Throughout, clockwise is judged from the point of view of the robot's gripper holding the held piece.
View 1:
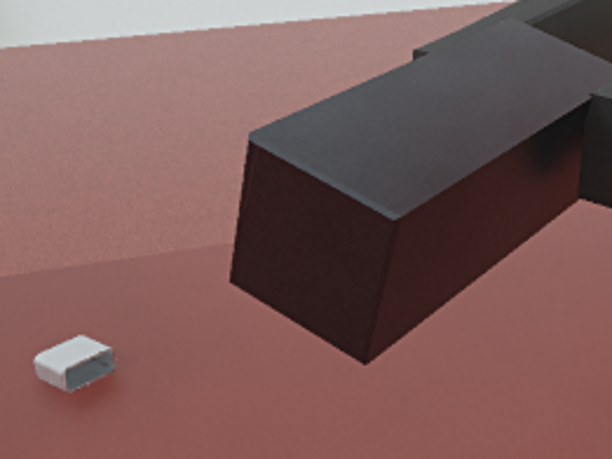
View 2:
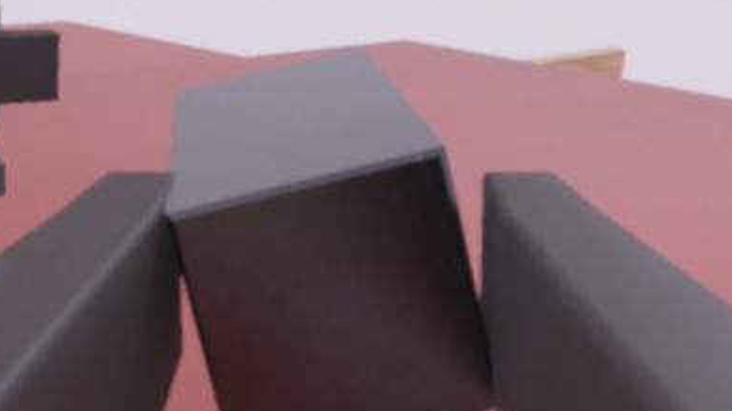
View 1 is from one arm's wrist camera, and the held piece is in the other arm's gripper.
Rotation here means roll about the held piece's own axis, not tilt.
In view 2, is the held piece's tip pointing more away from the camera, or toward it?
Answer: Away
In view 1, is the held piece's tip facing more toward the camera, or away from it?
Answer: Toward
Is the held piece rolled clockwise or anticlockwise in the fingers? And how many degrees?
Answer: Anticlockwise, 13°
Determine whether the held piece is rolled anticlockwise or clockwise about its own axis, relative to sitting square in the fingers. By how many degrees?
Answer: Anticlockwise, 13°
